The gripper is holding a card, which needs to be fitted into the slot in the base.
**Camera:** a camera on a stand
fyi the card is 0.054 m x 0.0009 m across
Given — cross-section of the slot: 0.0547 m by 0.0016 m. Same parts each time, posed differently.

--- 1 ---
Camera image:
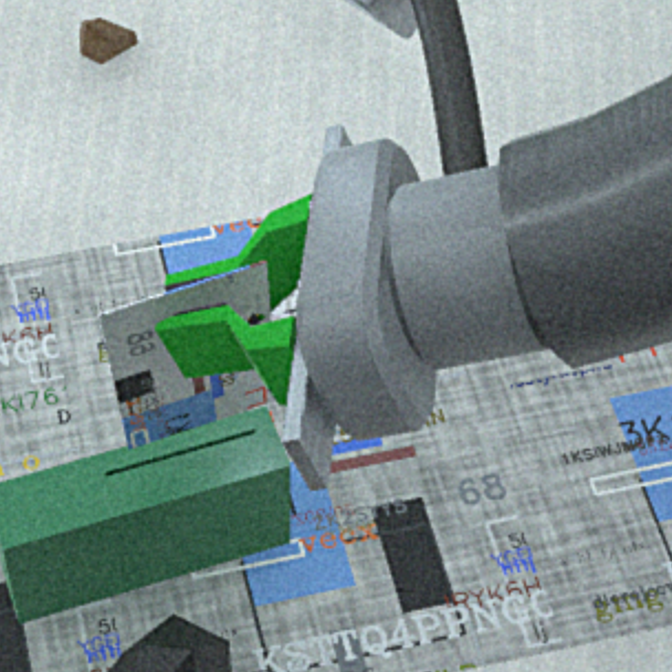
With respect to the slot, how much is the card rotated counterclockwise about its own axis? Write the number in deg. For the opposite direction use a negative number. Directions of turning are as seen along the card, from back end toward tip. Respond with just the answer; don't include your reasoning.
0.4
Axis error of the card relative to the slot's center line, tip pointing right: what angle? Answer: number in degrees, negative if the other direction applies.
2.8
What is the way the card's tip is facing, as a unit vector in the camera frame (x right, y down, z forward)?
[0.05, 0.53, 0.85]

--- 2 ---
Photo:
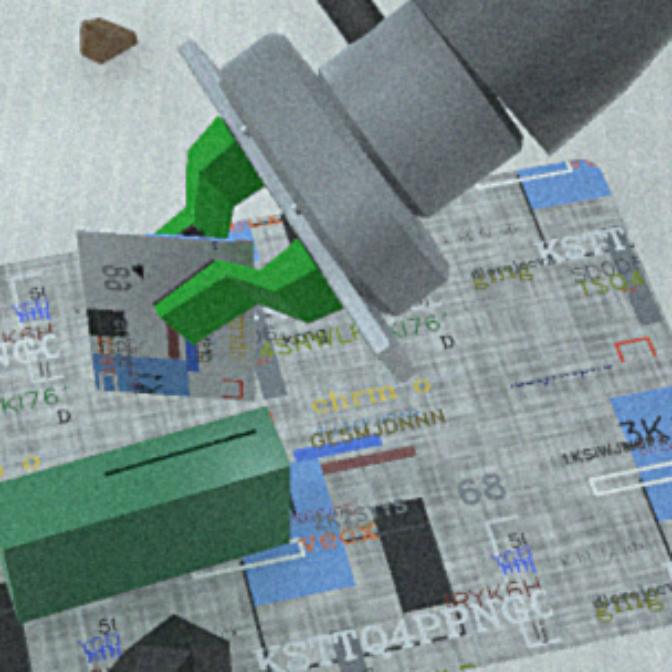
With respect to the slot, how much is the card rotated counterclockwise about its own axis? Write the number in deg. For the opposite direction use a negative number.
-24.1
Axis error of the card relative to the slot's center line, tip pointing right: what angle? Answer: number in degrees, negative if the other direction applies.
0.0
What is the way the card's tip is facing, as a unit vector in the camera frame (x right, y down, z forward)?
[0.01, 0.59, 0.81]

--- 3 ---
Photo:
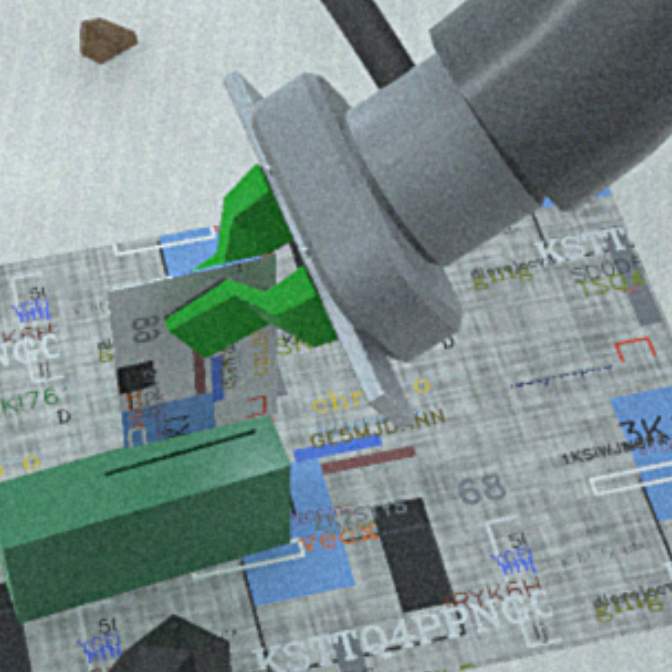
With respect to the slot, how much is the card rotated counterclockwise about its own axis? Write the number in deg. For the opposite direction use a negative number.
-3.2
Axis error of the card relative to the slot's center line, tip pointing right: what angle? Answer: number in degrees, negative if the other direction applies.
0.3
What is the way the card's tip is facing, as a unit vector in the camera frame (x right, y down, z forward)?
[0.01, 0.61, 0.79]

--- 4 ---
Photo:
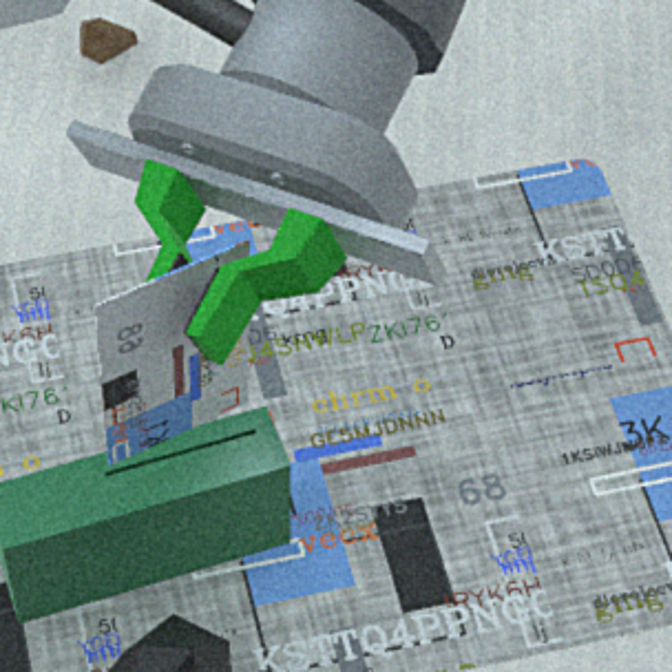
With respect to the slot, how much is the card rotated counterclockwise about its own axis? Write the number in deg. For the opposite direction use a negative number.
10.9
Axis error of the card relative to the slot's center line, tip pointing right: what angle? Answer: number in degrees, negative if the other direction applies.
-0.8
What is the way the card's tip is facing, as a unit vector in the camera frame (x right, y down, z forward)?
[-0.01, 0.62, 0.79]

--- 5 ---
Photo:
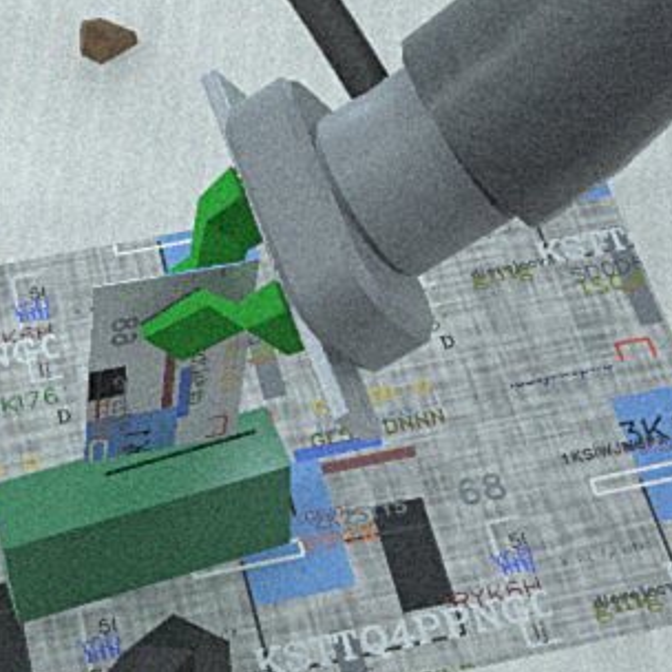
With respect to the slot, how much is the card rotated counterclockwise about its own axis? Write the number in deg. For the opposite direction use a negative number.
-1.5
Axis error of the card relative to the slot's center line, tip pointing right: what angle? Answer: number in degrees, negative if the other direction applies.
-6.3
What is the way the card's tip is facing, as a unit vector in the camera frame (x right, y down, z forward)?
[-0.10, 0.68, 0.73]

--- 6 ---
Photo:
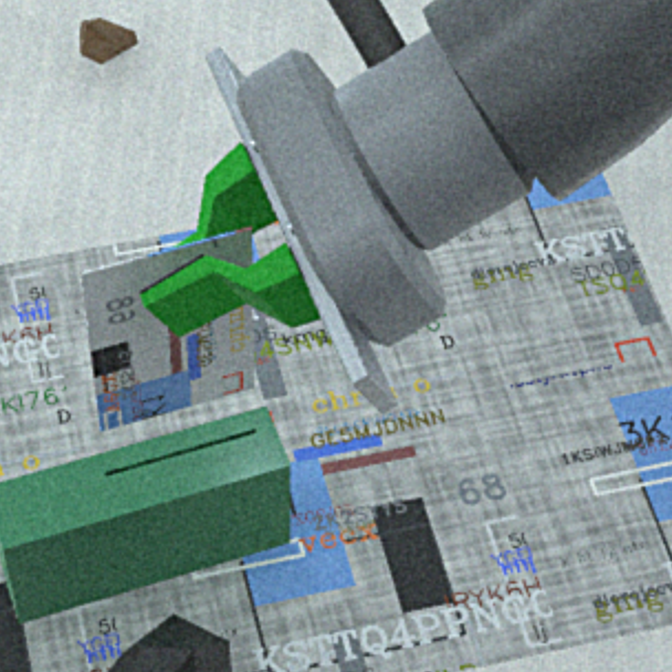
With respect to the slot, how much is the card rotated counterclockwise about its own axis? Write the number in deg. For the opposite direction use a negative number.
0.0
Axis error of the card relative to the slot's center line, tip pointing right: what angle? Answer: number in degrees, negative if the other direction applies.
0.0
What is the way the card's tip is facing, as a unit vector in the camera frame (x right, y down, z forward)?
[0.01, 0.59, 0.81]

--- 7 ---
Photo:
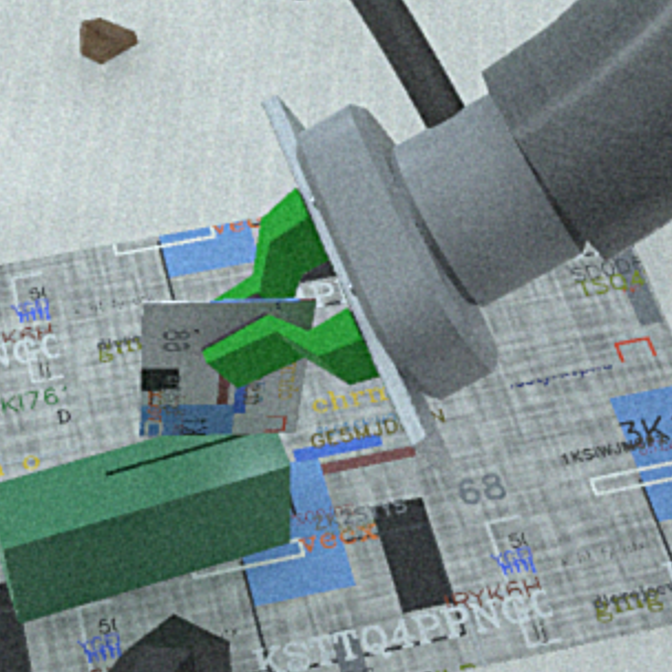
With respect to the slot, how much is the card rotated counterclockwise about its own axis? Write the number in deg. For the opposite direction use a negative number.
-15.3
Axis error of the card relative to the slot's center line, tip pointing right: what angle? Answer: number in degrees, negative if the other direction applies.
-3.5
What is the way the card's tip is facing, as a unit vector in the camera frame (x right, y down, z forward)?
[-0.06, 0.52, 0.85]

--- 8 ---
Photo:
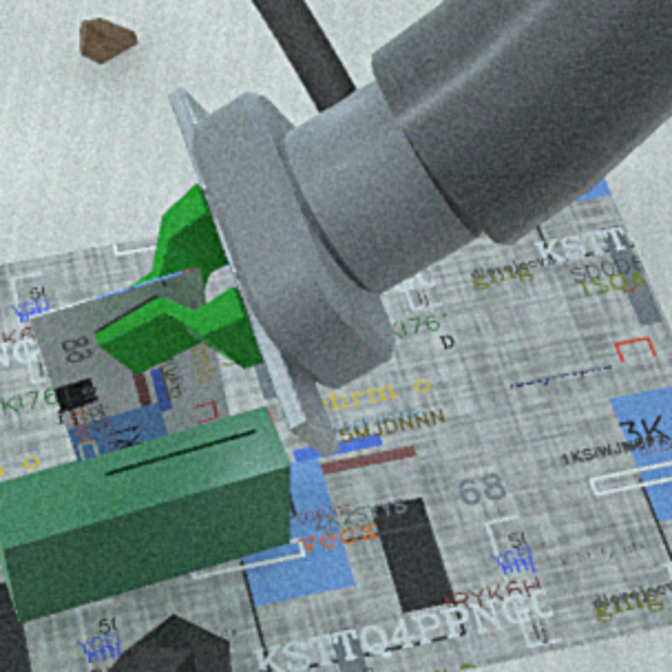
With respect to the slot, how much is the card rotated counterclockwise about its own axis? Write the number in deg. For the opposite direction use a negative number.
-2.4
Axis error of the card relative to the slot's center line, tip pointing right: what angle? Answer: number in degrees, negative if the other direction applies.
5.4
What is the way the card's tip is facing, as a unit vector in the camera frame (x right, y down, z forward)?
[0.10, 0.56, 0.82]
